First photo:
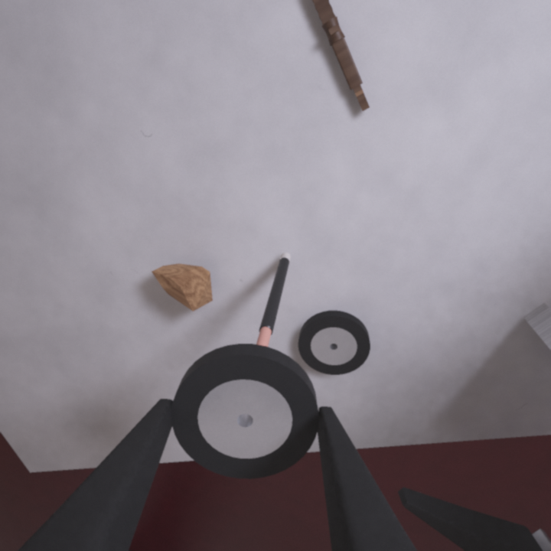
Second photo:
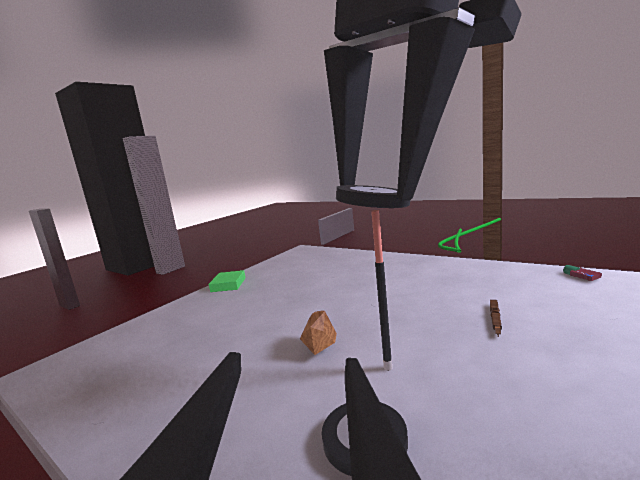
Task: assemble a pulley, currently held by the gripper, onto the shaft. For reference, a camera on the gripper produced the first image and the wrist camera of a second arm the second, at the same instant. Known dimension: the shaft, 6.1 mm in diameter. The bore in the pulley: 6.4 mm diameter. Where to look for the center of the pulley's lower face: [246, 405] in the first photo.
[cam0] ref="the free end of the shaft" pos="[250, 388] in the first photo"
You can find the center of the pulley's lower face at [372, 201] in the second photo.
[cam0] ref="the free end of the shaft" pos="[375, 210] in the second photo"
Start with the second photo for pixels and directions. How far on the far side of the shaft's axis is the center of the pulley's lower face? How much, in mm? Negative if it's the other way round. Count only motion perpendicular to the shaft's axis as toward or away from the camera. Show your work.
The second photo: leading end at [372, 201], shaft at [375, 210]
The first photo: leading end at [246, 405], shaft at [250, 388]
Let g be the gap along the axis, d the offset away from the second photo's camera, and s the offset to the right in the second photo
s ≈ -1.8 mm
In the second photo it looks 7.2 mm out along the axis: 0.98 g + 0.18 d = 7.2
In the first photo it looks 0.4 mm across the axis (right is positive): -0.83 d + 0.55 s = 0.4
Solving: g = 7.7 mm, d = -1.7 mm
So: -1.7
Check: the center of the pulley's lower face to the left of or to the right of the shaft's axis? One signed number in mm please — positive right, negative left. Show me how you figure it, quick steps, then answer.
Leading end at [372, 201], shaft at [375, 210]
Gap along the axis ≈ 7.6 mm
Pushed straight on, it lands at [372, 211]
Its miss has a component of 2.2 px left
Scale that way ≈ 1.25 px/mm
Offset = 2.2 / 1.25 = 1.8 mm
So: -1.8
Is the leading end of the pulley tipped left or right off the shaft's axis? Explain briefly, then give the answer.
Leading end at [372, 201]
10 mm back along its center line: [373, 189]
If it were straight, that would be at [371, 189]
The difference has a component of 2.3 px right
At about 1.27 px/mm, that's 2.3 / 1.27 = 1.8 mm
Its rear end leans asin(1.8 / 10) = 10° that way, so its leading end points left
So: left
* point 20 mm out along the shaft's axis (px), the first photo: [240, 423]
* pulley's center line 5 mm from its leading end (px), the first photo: [246, 412]
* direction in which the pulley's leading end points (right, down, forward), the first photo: [0.01, -0.31, 0.95]
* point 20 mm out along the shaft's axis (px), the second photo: [373, 186]
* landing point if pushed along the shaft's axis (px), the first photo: [250, 392]
